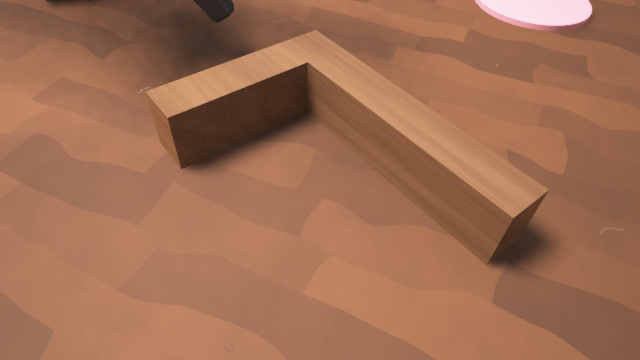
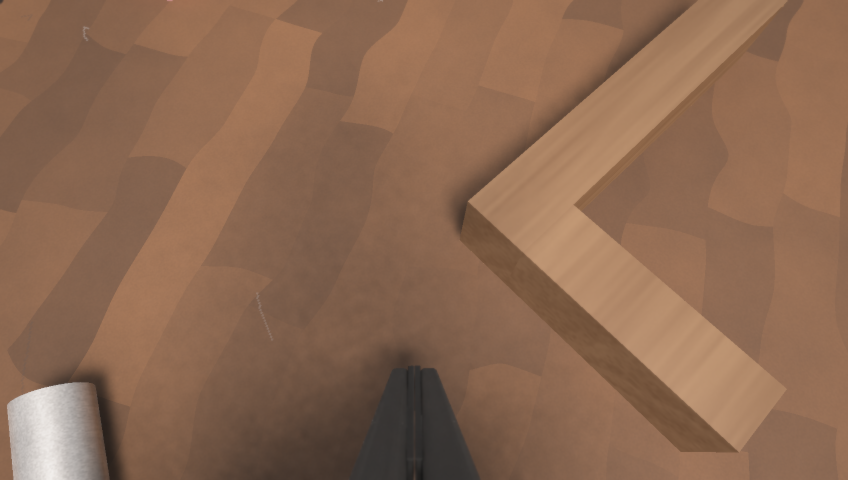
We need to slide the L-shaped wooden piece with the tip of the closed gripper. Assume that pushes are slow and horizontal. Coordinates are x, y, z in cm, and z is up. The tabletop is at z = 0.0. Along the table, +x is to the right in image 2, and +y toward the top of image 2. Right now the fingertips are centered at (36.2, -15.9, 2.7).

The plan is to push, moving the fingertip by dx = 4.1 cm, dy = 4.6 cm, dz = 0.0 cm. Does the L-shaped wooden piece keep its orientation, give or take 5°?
Yes

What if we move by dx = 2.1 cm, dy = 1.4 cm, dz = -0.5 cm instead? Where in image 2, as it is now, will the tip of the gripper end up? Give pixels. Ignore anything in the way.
(487, 338)
